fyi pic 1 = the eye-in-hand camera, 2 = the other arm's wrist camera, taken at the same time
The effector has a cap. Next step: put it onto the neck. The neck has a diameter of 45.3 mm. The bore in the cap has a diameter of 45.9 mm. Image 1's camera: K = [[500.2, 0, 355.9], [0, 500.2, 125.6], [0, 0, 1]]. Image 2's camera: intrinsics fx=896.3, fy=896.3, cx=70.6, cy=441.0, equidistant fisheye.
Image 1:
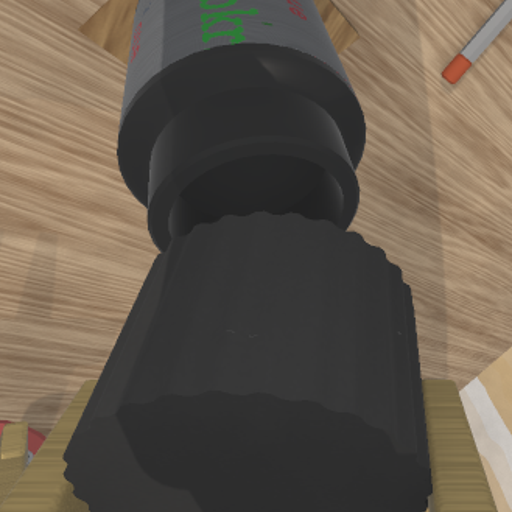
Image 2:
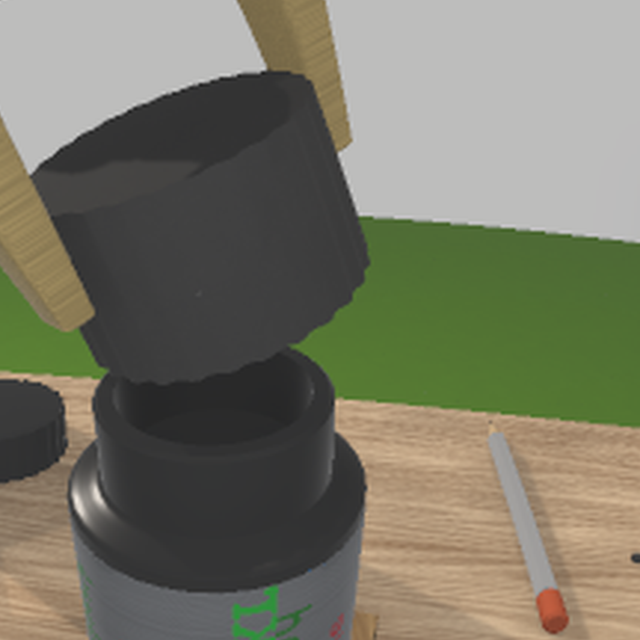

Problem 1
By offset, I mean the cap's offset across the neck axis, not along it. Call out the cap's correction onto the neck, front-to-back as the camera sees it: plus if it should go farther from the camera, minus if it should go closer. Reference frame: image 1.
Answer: -3.8 mm
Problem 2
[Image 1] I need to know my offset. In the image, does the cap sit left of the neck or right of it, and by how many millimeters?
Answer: Right of it, 1.0 mm
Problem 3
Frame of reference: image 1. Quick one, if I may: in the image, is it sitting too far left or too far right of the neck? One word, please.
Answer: right
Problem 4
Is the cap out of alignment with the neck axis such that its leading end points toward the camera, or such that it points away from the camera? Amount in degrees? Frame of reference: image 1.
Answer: 8 degrees away
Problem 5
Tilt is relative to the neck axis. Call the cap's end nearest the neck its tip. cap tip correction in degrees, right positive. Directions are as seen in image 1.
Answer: -16
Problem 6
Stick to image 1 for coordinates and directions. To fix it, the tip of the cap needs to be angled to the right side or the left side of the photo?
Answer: It needs to be angled to the left side.
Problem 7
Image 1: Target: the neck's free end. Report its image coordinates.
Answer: x=260, y=218
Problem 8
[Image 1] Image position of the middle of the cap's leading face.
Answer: x=280, y=311
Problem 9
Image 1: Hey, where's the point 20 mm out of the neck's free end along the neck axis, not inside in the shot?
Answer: x=273, y=300
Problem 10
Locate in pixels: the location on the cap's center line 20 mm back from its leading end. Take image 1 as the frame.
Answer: x=263, y=419
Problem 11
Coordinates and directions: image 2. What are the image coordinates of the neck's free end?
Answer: x=213, y=388
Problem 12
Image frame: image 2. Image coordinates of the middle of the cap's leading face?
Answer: x=226, y=292
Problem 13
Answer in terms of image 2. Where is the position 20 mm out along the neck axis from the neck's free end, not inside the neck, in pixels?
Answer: x=208, y=290
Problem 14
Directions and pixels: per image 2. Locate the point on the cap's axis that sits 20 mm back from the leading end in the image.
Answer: x=183, y=190
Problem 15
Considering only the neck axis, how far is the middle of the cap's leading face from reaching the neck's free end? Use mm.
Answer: 20.5 mm
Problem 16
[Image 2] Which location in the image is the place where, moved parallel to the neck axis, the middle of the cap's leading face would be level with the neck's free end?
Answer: x=230, y=395
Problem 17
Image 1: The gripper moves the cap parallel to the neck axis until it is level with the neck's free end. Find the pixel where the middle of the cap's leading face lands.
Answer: x=266, y=228
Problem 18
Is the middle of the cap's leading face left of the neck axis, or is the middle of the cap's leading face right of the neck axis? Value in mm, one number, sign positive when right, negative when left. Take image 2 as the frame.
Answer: 3.1
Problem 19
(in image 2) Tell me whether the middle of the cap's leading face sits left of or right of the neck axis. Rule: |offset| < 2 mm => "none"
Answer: right
